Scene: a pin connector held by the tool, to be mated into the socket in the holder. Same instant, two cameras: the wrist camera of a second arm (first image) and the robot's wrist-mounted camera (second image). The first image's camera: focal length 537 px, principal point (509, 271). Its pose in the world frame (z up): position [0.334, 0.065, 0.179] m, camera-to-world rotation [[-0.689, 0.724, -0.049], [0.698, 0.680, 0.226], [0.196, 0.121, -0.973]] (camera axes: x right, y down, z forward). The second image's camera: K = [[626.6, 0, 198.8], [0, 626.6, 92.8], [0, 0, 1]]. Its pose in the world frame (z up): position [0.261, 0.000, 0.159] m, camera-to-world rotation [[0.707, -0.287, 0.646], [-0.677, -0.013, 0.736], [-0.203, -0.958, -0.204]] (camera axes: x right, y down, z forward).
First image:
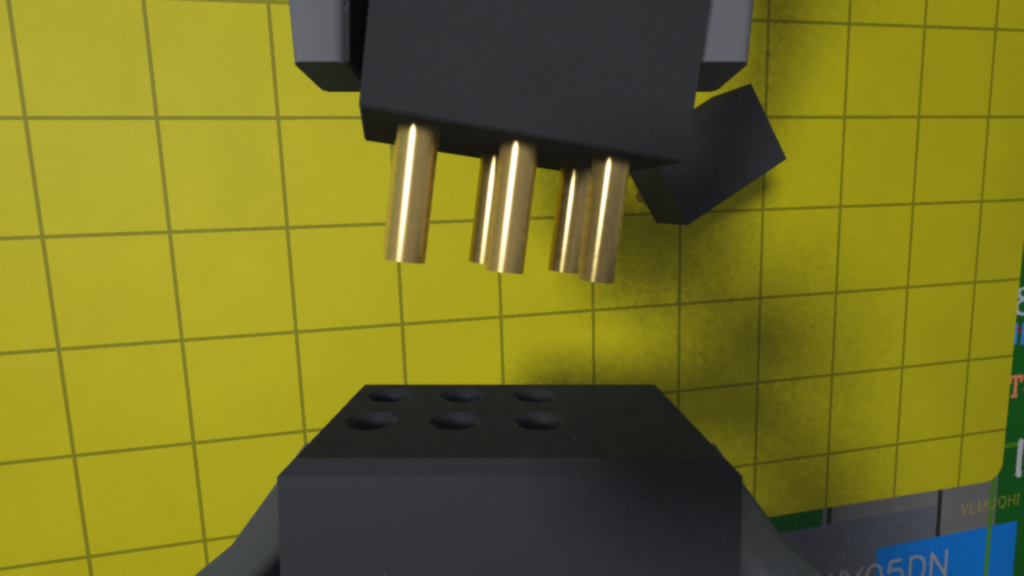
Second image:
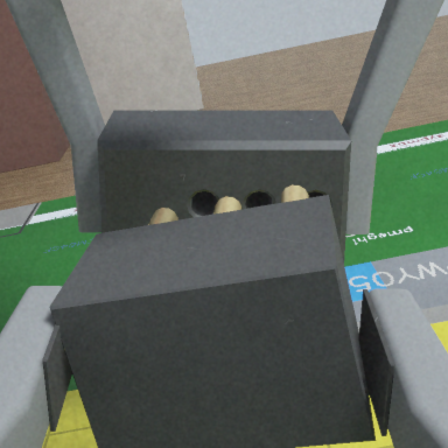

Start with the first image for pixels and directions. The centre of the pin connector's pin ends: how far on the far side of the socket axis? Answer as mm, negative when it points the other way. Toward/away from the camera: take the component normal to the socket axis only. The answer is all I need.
-10.3
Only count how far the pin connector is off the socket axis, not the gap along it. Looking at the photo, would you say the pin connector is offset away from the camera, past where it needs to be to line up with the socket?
No
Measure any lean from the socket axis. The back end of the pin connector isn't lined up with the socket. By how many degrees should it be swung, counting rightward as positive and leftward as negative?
-7.0°
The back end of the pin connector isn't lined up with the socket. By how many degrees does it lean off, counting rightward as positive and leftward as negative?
+7.0°
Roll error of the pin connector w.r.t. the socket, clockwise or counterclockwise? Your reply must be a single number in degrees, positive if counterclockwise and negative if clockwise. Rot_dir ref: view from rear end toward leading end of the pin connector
14.0
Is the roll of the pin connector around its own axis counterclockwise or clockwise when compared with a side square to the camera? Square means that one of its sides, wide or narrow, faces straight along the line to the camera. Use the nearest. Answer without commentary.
Counterclockwise
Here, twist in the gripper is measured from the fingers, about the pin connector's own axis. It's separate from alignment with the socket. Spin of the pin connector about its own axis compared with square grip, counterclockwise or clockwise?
Counterclockwise
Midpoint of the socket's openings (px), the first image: (459, 406)
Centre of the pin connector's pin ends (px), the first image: (493, 266)
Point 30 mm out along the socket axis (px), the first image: (457, 211)
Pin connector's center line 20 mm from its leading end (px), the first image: (512, 114)
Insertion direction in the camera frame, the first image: [0.00, 1.00, 0.07]
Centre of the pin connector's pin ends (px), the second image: (236, 238)
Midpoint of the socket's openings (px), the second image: (259, 230)
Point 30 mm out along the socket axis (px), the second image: (270, 312)
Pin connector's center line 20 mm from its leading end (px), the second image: (224, 302)
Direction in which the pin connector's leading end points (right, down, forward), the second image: [0.15, -0.26, 0.95]
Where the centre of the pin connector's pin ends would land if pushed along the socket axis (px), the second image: (233, 188)
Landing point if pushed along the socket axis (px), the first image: (494, 430)
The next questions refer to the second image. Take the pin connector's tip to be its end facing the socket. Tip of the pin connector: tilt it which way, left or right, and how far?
7.0° to the left
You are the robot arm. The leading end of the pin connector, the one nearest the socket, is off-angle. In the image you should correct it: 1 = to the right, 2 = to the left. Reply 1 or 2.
2
